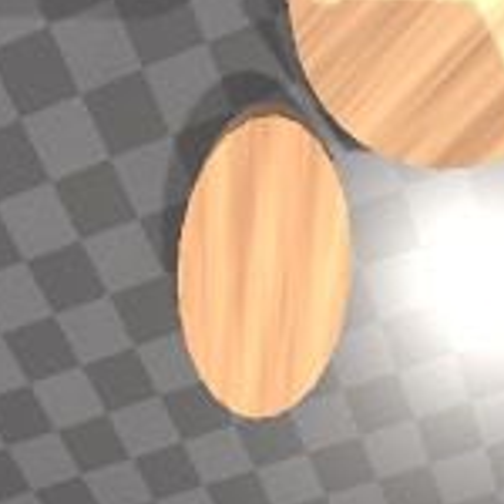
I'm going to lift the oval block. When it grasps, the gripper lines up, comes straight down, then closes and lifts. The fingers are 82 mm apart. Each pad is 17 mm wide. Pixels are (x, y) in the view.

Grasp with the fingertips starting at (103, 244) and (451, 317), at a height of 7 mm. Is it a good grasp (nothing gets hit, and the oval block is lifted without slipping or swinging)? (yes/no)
yes
